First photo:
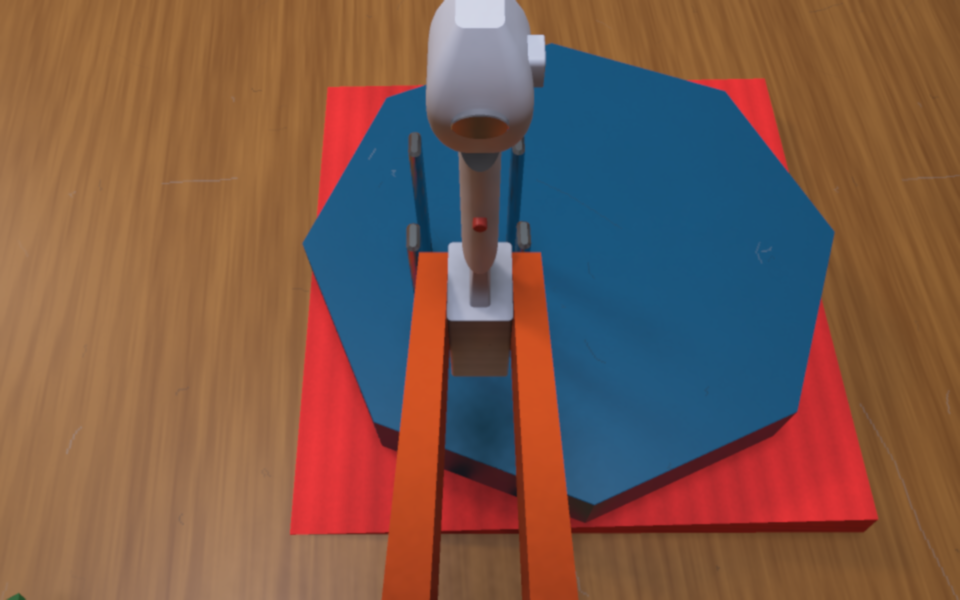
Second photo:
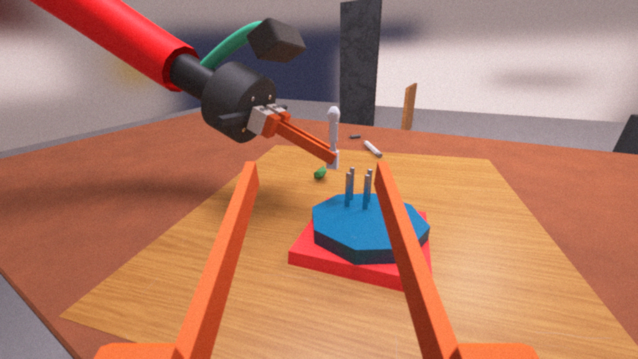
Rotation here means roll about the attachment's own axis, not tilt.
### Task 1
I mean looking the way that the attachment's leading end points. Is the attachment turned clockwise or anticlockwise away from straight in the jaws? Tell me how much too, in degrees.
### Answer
0.0°
